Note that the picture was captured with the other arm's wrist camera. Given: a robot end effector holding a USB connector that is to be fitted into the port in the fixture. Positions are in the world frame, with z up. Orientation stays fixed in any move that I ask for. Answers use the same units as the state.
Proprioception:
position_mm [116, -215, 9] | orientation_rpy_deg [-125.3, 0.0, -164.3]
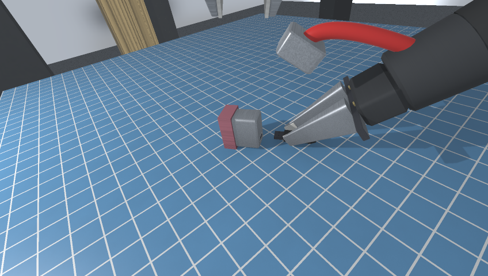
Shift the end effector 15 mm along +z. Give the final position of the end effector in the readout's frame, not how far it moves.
[116, -215, 24]
